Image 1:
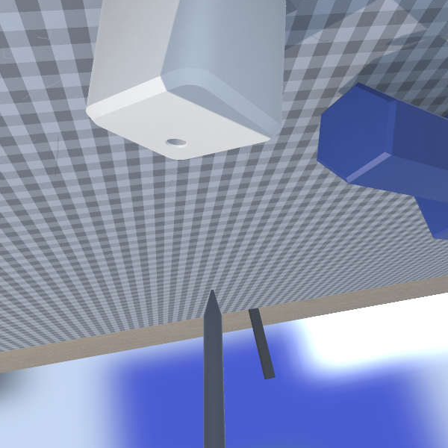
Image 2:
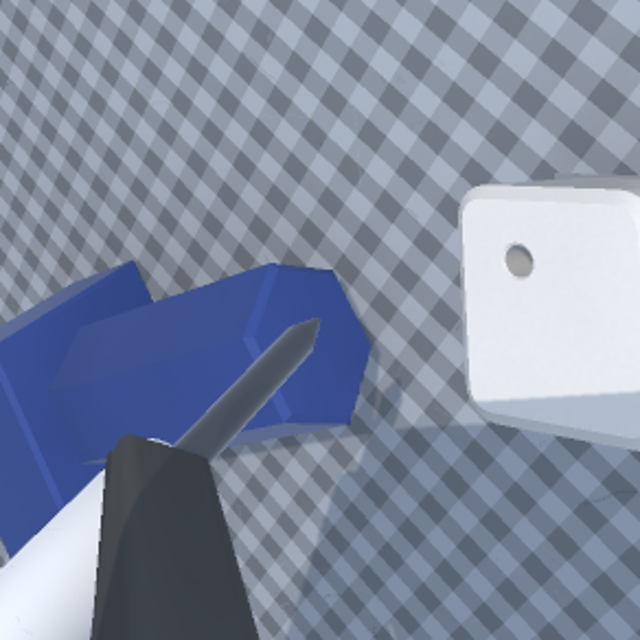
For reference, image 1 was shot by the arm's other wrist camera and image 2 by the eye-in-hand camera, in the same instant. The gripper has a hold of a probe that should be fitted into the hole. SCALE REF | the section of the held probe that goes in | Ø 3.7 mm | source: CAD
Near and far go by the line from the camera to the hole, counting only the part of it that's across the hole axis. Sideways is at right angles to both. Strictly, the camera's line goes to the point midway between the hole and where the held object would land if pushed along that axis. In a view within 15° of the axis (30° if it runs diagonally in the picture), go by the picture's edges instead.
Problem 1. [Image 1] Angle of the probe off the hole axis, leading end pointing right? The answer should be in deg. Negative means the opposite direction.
-3

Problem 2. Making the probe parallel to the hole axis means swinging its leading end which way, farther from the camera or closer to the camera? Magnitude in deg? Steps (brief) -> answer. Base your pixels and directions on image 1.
If it were straight, the probe would be seen about 88° from end-on
It's seen about 67° from end-on
Its tail end leans 88 - 67 = 21° closer to the camera, so its leading end points farther from the camera
Final answer: 21 deg closer

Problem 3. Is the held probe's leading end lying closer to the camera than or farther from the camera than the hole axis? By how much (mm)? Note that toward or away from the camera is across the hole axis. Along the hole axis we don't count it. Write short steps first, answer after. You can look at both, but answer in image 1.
Image 1: leading end at (212, 290), hole at (176, 143)
Image 2: leading end at (318, 319), hole at (517, 261)
Let g be the gap along the axis, d the offset away from image 1's camera, and s the offset to the right in image 1
s ≈ 9.9 mm
In image 1 it looks 28.6 mm out along the axis: 0.93 g + 0.37 d - 0.02 s = 28.6
In image 2 it looks 2.8 mm across the axis (down is positive): -0.81 d + 0.59 s = 2.8
Solving: g = 29.5 mm, d = 3.8 mm
Final answer: 3.8 mm farther

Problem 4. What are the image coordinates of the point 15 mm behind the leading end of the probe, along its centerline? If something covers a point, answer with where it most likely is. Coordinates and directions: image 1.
(213, 366)

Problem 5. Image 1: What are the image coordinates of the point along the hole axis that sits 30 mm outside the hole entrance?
(162, 287)

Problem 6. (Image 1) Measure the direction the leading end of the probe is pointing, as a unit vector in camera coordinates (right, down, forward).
[0.00, -0.83, 0.56]

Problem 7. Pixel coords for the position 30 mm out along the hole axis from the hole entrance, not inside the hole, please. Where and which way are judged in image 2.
(379, 284)

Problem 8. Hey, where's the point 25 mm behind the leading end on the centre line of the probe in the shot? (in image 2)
(217, 427)

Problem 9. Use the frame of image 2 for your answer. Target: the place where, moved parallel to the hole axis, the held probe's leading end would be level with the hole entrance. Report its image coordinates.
(457, 293)

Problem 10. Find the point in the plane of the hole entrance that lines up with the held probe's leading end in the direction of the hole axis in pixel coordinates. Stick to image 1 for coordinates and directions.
(222, 153)
